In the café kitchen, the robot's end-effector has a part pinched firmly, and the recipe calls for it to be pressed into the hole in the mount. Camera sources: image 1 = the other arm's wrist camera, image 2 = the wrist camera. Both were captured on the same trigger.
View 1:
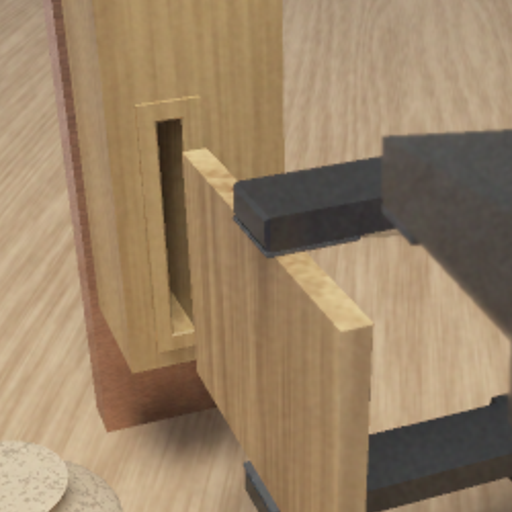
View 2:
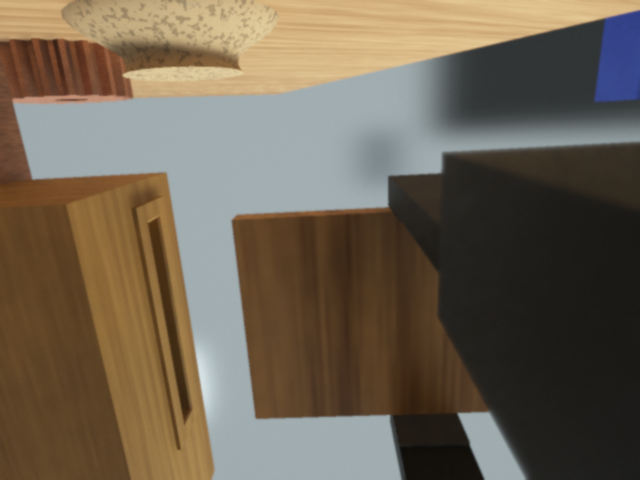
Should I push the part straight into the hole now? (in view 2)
Yes. It's lined up and straight, so guide it straight in.
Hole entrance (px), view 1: [177, 232]
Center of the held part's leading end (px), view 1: [201, 266]
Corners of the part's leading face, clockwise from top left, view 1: [181, 151], [206, 147], [218, 366], [196, 371]
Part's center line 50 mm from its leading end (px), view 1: [276, 370]
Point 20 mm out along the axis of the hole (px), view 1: [201, 265]
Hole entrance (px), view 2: [172, 325]
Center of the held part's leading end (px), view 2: [246, 322]
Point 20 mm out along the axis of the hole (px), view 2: [243, 322]
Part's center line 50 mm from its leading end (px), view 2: [428, 314]
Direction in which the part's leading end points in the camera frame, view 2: [-1.00, 0.05, 0.04]
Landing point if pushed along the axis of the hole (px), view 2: [172, 324]
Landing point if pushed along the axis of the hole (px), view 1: [176, 233]
